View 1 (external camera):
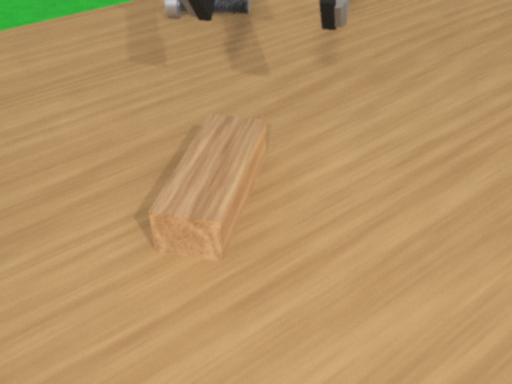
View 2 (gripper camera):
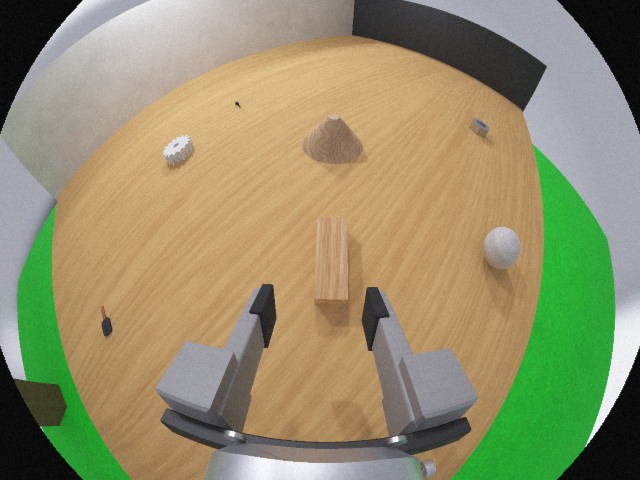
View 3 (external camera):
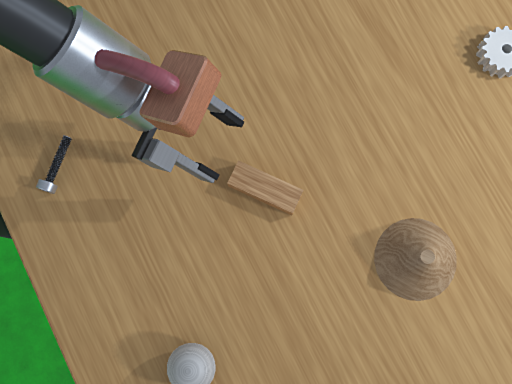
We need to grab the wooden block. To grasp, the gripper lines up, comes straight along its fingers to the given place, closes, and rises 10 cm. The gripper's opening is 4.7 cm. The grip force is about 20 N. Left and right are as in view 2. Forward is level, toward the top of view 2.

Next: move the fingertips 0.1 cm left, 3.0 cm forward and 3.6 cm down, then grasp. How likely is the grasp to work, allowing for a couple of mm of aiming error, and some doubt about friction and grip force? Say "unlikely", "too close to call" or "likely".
too close to call

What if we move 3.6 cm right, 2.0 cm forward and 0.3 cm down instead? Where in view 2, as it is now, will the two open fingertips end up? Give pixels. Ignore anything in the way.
(341, 269) and (417, 269)

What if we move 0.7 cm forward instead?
(276, 290) and (363, 292)

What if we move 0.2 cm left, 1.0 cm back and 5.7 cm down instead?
(286, 326) and (347, 328)

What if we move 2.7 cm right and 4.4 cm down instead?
(323, 312) and (386, 312)

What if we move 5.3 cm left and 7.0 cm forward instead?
(214, 199) and (276, 198)

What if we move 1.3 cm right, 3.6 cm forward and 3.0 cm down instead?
(305, 259) and (370, 260)
